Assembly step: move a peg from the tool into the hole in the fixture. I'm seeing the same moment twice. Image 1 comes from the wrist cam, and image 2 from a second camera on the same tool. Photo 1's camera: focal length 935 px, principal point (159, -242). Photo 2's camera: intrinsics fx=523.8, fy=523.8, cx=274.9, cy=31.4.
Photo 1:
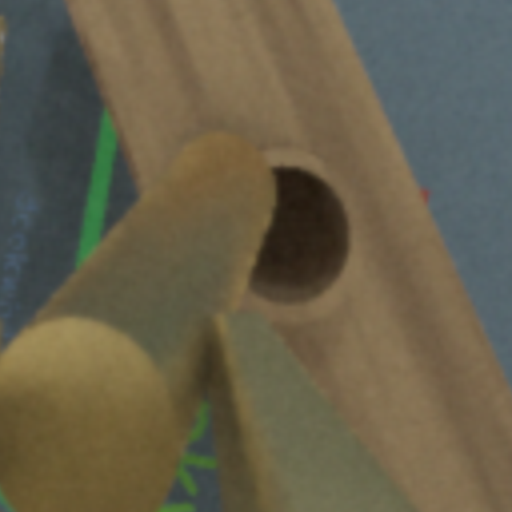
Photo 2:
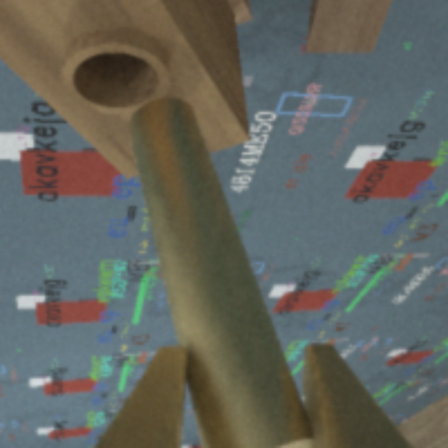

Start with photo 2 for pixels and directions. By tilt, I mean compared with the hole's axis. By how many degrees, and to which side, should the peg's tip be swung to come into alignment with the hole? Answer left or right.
13 degrees, right
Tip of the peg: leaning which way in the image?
Left
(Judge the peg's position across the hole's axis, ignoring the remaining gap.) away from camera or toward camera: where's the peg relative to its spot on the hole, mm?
away from camera, 5 mm
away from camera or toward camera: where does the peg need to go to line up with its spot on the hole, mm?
toward camera, 5 mm
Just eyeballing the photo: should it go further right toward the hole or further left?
It should go further left.
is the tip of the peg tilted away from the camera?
yes
